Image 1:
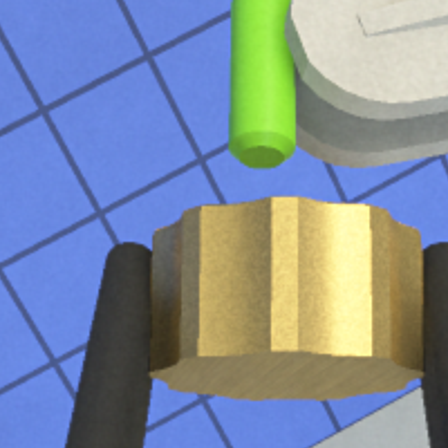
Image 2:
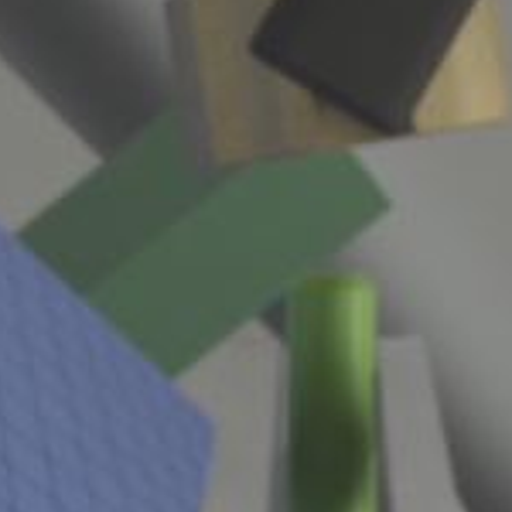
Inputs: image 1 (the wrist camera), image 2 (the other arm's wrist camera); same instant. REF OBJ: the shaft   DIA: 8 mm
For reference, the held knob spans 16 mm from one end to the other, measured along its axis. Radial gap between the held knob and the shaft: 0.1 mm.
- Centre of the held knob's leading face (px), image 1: x=286, y=238
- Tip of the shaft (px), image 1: x=261, y=157
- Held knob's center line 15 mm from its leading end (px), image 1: x=286, y=368
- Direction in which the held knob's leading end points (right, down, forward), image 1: [0.00, -0.97, 0.23]
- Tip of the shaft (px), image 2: x=329, y=272
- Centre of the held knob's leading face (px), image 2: x=354, y=146
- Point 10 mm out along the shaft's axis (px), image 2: x=330, y=165
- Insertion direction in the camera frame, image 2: [0.00, 1.00, -0.02]
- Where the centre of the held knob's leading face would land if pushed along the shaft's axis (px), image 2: x=354, y=274
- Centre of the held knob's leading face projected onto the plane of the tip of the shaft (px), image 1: x=286, y=150
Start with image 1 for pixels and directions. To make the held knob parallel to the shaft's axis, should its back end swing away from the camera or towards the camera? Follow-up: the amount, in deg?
Towards, 10 deg
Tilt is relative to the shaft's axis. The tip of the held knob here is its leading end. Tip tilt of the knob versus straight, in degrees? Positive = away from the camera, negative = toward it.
-10°
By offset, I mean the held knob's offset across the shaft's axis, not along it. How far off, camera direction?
2 mm too close to the camera.
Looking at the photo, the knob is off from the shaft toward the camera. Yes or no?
Yes
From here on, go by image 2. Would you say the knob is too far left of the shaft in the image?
No
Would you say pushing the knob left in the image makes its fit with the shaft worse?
No
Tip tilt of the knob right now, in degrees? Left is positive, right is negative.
-9°
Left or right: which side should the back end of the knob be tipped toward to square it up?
Right
